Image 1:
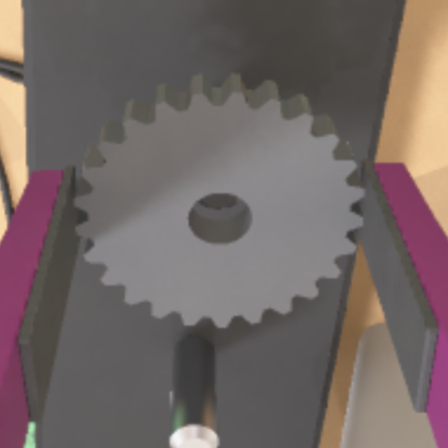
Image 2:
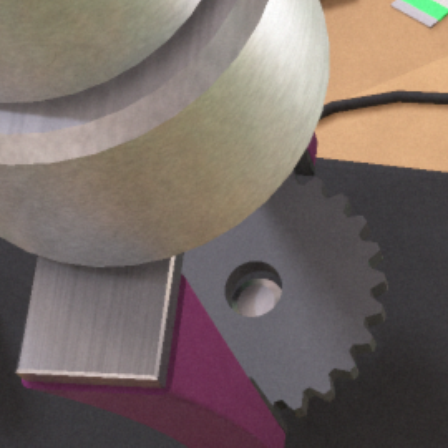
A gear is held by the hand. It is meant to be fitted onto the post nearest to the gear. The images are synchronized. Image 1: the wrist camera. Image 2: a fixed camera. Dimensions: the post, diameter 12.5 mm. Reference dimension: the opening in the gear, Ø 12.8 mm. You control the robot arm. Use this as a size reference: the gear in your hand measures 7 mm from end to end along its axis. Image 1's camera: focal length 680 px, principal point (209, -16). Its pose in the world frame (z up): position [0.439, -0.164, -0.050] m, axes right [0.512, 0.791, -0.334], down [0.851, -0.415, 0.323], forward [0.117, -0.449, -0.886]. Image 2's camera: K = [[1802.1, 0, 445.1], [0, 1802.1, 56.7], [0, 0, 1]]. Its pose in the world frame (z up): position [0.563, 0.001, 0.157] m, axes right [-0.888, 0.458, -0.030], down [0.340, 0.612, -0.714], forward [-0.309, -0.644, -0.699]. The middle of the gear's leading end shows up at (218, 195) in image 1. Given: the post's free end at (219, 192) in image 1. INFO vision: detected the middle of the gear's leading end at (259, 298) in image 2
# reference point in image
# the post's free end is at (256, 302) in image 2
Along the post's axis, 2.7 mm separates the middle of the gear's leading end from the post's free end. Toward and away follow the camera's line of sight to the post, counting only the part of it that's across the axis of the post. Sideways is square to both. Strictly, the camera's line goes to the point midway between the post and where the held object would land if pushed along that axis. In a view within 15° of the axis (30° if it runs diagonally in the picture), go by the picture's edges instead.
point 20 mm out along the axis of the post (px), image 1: (223, 262)
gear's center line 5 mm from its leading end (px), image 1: (219, 212)
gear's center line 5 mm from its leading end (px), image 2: (255, 291)
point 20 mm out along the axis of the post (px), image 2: (238, 274)
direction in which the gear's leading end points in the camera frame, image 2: [0.09, 0.42, 0.90]
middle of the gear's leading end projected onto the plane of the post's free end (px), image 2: (261, 301)
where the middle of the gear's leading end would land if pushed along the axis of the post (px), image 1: (218, 187)
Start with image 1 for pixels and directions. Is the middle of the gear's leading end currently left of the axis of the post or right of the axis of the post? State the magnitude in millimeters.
left, 0.1 mm
